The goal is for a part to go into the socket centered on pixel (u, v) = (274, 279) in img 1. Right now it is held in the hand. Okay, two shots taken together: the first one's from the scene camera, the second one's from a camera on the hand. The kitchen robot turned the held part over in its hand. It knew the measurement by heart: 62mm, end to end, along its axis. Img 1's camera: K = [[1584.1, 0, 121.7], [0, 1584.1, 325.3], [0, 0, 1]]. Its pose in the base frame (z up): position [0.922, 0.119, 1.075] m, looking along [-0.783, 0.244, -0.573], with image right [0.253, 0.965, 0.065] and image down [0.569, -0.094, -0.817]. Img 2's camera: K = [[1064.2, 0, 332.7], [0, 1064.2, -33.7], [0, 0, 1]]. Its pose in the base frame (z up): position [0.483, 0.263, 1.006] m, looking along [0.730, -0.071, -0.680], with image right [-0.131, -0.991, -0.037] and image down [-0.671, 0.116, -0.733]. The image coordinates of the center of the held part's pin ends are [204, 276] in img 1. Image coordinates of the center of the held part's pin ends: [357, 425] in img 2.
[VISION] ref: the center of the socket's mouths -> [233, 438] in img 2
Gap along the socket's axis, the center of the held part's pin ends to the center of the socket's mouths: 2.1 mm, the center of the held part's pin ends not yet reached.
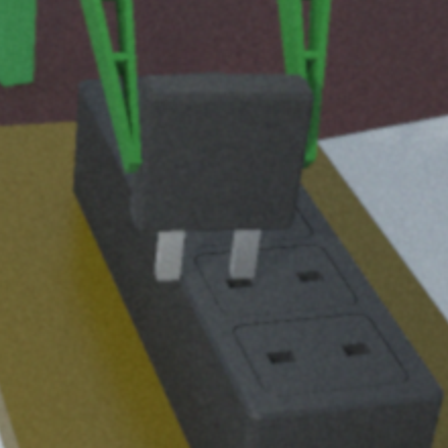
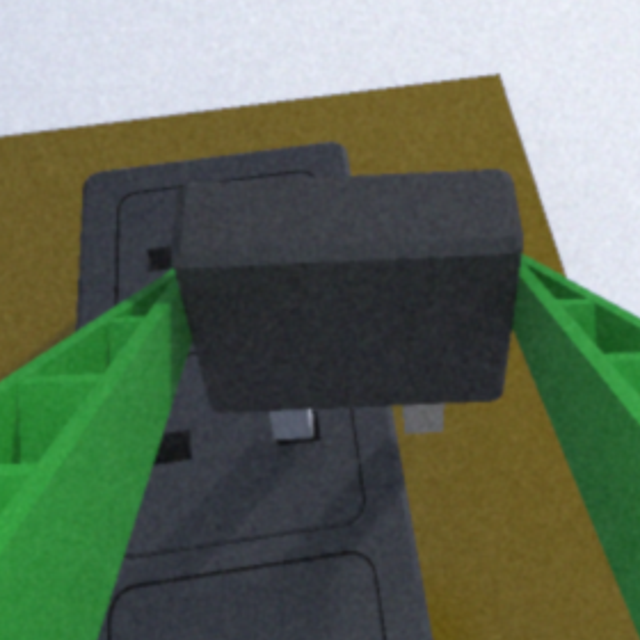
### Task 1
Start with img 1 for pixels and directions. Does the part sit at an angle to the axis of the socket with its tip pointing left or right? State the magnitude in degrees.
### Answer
0°
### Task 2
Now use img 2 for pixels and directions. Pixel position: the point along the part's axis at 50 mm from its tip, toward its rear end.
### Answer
[348, 261]
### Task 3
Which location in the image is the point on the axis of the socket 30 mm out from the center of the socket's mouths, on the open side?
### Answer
[213, 352]
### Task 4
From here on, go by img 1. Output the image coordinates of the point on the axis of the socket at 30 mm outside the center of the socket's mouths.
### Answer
[287, 190]
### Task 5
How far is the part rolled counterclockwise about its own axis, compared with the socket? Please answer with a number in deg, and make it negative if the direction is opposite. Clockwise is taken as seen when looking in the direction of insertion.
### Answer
-6
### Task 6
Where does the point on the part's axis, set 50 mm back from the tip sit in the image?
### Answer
[223, 123]
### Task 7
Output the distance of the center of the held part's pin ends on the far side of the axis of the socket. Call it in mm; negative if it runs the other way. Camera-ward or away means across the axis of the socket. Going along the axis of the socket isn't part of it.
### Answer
-6.3
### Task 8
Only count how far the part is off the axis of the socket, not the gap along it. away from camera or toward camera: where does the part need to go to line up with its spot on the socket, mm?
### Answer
away from camera, 6.3 mm
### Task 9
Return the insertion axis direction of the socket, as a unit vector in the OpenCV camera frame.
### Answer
[-0.07, 0.82, 0.57]
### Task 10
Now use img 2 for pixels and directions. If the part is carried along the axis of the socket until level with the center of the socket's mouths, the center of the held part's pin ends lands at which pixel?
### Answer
[358, 430]
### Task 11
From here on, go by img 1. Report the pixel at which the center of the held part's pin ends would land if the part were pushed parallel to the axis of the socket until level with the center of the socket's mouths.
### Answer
[203, 282]
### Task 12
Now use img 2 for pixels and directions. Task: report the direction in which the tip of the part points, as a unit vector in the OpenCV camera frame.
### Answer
[0.04, 0.74, 0.67]
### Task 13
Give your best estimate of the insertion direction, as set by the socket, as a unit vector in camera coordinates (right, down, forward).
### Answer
[0.04, 0.73, 0.68]
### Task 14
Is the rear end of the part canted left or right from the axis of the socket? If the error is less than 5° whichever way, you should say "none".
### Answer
none
